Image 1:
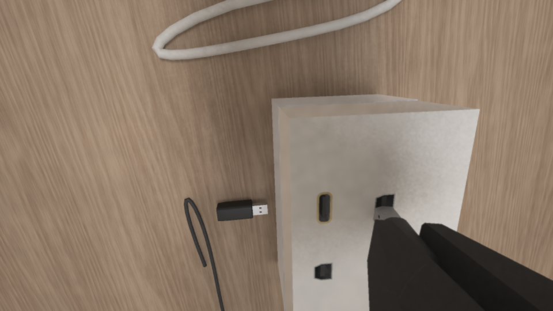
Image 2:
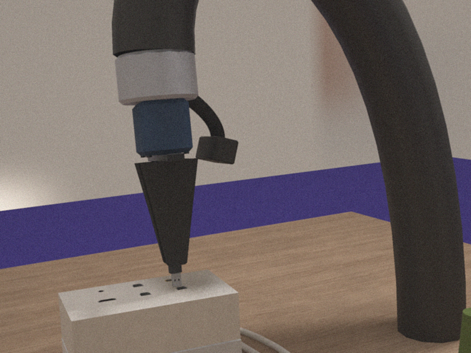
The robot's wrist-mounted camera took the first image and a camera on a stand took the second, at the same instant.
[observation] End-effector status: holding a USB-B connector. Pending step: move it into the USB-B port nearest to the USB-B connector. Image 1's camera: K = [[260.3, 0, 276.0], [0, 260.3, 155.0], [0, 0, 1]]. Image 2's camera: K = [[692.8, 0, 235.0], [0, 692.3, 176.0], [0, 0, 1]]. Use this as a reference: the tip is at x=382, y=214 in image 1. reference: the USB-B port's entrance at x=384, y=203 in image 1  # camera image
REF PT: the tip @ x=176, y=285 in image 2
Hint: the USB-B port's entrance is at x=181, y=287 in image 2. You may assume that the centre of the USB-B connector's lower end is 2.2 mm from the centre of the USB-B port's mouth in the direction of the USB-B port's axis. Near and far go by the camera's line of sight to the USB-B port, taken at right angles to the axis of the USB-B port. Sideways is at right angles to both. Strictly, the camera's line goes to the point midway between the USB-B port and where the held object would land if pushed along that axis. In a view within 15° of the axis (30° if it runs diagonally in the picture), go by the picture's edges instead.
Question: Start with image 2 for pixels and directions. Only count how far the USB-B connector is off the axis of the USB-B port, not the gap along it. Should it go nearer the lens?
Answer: Yes
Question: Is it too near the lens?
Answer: No
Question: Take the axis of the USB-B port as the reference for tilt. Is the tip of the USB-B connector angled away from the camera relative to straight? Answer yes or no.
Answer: no
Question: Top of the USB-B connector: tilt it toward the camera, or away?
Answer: Toward
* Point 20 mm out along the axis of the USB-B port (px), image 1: x=410, y=228
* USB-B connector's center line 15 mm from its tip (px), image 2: x=175, y=269
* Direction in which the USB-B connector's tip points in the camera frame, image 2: [0.09, 0.99, 0.05]
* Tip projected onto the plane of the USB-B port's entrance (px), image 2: x=176, y=288
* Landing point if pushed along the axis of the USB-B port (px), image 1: x=379, y=211
